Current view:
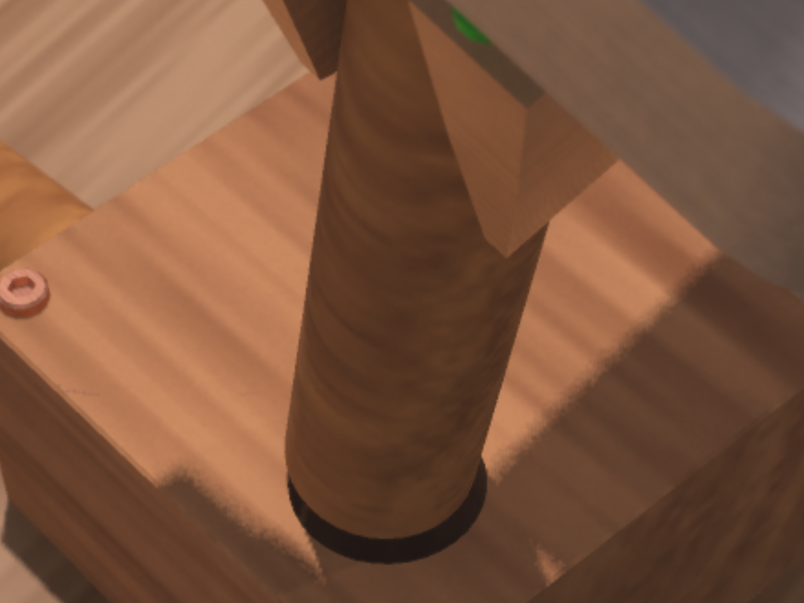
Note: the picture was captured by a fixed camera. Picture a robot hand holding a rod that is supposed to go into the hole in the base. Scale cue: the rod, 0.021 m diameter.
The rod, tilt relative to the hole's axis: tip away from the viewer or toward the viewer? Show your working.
If it were straight, the rod would be seen about 37° from end-on
It's seen about 29° from end-on
Its tail end leans 37 - 29 = 8° toward the viewer, so its tip points away from the viewer
So: away
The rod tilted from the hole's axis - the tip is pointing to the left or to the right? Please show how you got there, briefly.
Tip at (379, 457)
50 mm back along its center line: (435, 197)
If it were straight, that would be at (368, 133)
The difference has a component of 64.8 px to the right
At about 10.94 px/mm, that's 64.8 / 10.94 = 5.9 mm
Its tail end leans asin(5.9 / 50) = 7° that way, so its tip points to the left
So: left
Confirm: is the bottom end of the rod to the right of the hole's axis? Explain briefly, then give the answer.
Tip at (379, 457), hole at (387, 481)
Gap along the axis ≈ 1.9 mm
Pushed straight in, it lands at (380, 468)
Its miss has a component of 6.9 px to the left
Scale that way ≈ 9.17 px/mm
Offset = 6.9 / 9.17 = 0.8 mm
So: no
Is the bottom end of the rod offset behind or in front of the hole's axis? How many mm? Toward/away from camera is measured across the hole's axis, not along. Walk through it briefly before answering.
Tip at (379, 457), hole at (387, 481)
Gap along the axis ≈ 1.9 mm
Pushed straight in, it lands at (380, 468)
Its miss has a component of 13.8 px away from the viewer
Scale that way ≈ 7.39 px/mm
Offset = 13.8 / 7.39 = 1.9 mm
So: 1.9 mm behind
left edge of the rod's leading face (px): (296, 456)
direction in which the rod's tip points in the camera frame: [-0.07, 0.45, 0.89]
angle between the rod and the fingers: 12°
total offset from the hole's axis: 2.0 mm
